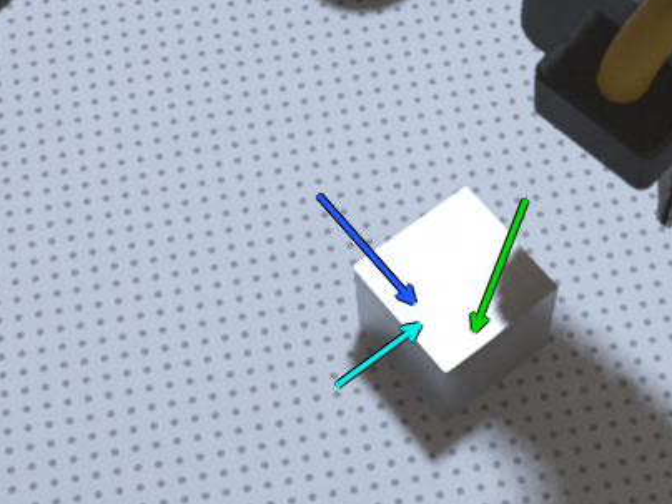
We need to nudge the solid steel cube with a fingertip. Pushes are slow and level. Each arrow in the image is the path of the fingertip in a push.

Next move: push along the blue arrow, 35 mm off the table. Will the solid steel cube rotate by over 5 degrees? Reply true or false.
true
